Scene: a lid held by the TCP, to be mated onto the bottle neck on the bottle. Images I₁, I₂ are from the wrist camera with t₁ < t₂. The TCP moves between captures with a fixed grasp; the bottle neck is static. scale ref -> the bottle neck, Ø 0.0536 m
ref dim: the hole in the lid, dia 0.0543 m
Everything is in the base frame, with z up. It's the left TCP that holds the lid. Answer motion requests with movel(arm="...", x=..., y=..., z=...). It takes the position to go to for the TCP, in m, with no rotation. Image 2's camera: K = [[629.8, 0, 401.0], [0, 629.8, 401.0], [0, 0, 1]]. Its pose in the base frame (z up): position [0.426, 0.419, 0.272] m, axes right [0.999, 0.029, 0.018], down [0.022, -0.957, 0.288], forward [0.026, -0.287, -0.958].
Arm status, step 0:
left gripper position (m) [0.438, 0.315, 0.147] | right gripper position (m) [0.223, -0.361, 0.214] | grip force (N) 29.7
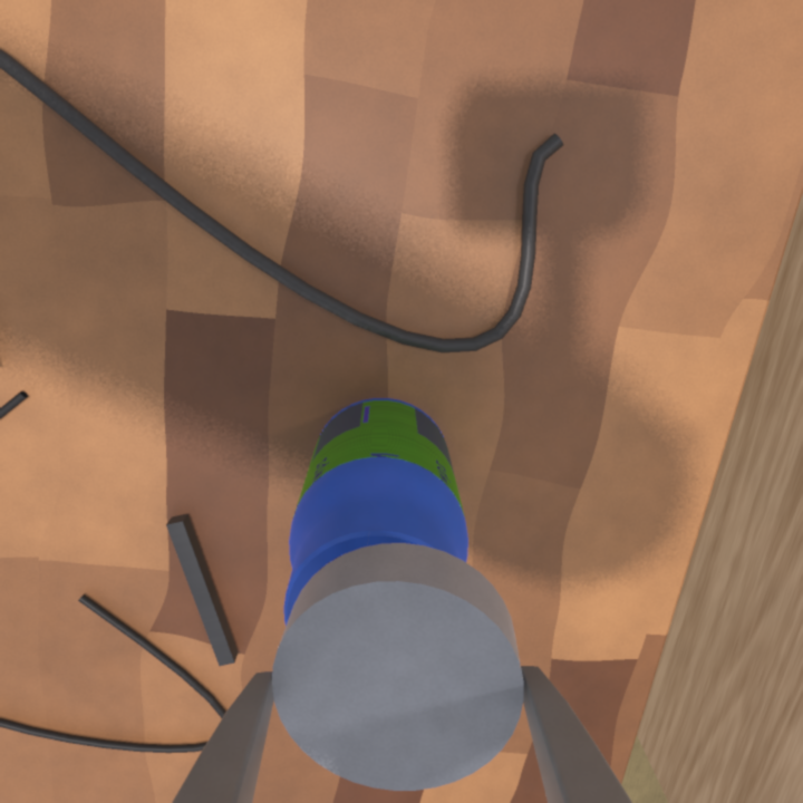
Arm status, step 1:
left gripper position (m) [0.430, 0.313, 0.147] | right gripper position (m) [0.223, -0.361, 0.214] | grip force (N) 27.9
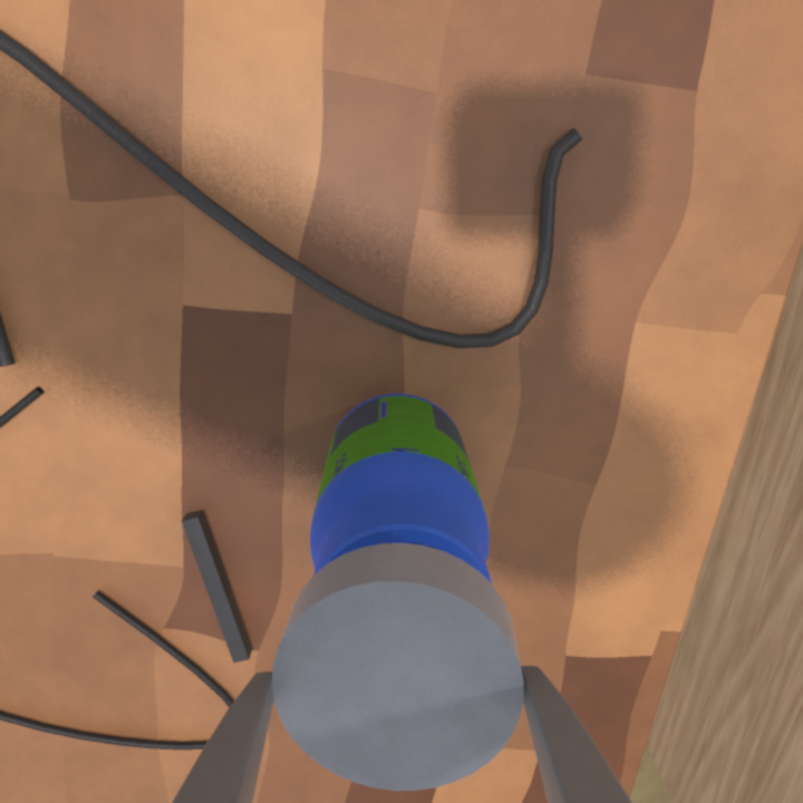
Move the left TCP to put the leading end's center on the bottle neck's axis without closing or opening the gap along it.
movel(arm="left", x=0.431, y=0.309, z=0.147)
